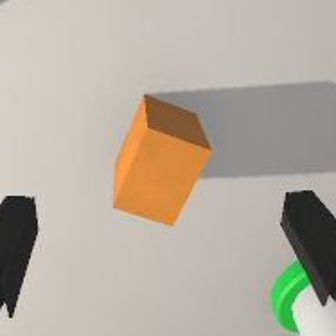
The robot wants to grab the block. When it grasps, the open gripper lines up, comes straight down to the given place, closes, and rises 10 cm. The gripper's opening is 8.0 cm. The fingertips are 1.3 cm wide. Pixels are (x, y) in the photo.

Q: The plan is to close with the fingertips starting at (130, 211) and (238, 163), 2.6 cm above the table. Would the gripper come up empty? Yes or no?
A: Yes
